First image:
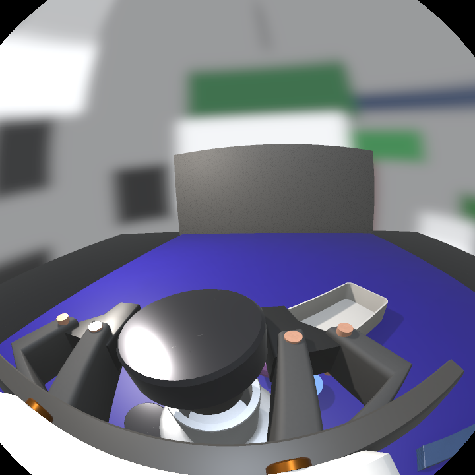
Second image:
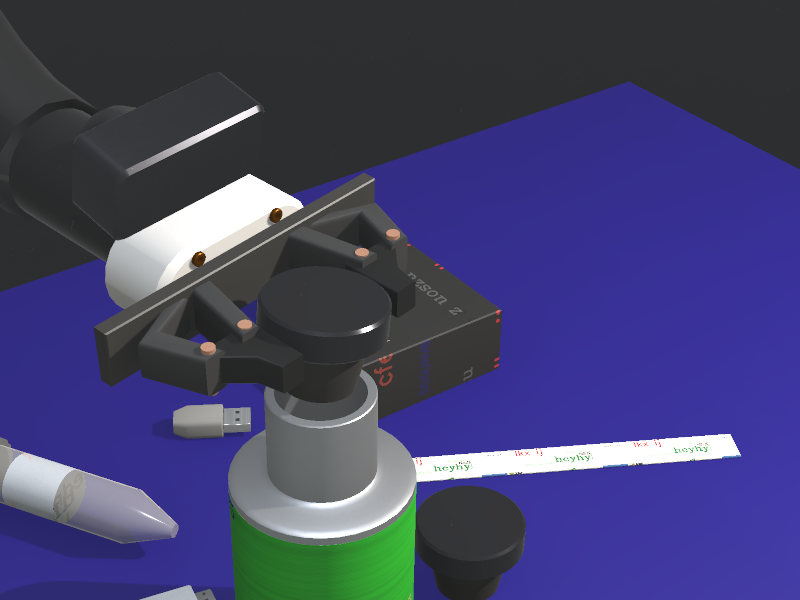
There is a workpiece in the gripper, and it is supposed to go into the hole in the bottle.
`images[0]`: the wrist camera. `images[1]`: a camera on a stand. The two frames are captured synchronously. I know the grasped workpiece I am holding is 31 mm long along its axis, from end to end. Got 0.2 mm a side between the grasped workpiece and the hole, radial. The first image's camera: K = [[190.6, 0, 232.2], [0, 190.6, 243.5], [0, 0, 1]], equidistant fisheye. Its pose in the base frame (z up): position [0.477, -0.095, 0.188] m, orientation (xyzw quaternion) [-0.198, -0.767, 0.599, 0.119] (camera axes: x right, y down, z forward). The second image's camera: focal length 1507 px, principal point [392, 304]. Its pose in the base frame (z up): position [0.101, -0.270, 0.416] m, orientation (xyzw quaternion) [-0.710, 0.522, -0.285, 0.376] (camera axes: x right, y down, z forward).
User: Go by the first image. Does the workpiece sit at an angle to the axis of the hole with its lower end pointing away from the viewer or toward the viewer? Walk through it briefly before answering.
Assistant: If it were straight, the workpiece would be seen about 33° from end-on
It's seen about 36° from end-on
Its top leans 36 - 33 = 3° away from the viewer, so its lower end points toward the viewer
Answer: toward
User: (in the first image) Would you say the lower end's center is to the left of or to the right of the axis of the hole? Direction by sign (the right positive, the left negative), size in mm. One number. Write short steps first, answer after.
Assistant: Lower end at [210, 386], hole at [211, 389]
Gap along the axis ≈ 3.8 mm
Pushed straight in, it lands at [211, 391]
Its miss has a component of 0.6 px to the left
Scale that way ≈ 2.64 px/mm
Offset = 0.6 / 2.64 = 0.2 mm
Answer: -0.2
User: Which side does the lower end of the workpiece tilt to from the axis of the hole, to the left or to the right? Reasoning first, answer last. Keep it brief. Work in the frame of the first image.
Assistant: Lower end at [210, 386]
30 mm back along its center line: [187, 325]
If it were straight, that would be at [196, 327]
The difference has a component of 8.8 px to the left
At about 3.64 px/mm, that's 8.8 / 3.64 = 2.4 mm
Its top leans asin(2.4 / 30) = 5° that way, so its lower end points to the right
Answer: right
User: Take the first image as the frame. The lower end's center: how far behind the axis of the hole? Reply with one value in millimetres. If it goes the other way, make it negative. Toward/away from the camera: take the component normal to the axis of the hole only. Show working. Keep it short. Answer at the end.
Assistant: The first image: lower end at [210, 386], hole at [211, 389]
The second image: lower end at [318, 381], hole at [321, 391]
Let g be the gap along the axis, d the offset away from the first image's camera, and s the offset to the right in the first image
s ≈ -0.2 mm
In the first image it looks 1.1 mm out along the axis: 0.54 g + 0.84 d = 1.1
In the second image it looks 3.5 mm out along the axis: 0.8 g - 0.31 d - 0.52 s = 3.5
Solving: g = 3.8 mm, d = -1.1 mm
Answer: -1.1
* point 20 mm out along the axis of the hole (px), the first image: [204, 357]
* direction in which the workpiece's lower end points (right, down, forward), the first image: [0.14, 0.96, 0.23]
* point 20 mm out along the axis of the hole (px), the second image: [320, 341]
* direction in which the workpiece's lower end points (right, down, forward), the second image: [-0.09, 0.85, 0.51]
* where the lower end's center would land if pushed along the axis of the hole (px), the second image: [318, 390]
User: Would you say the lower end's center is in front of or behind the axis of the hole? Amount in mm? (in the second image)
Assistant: behind, 0.7 mm
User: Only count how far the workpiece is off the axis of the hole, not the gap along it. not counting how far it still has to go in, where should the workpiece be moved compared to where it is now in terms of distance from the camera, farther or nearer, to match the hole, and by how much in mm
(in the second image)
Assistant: nearer, 0.7 mm
